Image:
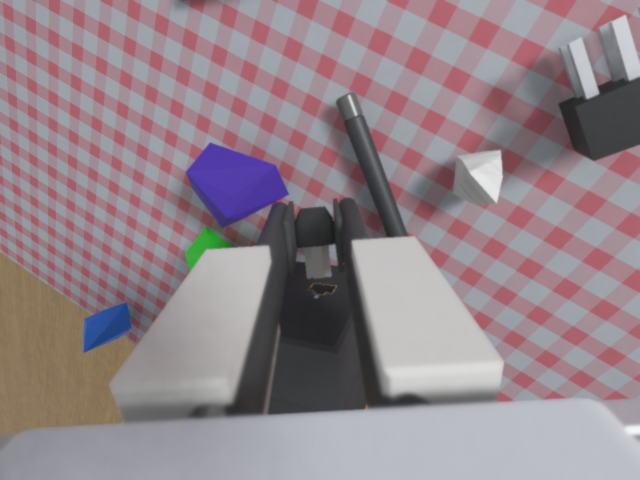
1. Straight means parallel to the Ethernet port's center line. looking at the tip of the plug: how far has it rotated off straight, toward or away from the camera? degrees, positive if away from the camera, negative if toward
-16.9°
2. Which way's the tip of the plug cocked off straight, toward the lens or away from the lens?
Toward
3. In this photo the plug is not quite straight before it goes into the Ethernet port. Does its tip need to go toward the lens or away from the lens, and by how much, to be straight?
Away from the lens, 16.9°
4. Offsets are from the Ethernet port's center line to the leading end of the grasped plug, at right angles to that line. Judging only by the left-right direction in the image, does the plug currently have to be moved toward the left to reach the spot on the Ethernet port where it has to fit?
No
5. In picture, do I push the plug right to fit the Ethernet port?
Yes
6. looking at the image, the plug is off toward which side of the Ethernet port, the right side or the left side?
the left side
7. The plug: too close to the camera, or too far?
Too close
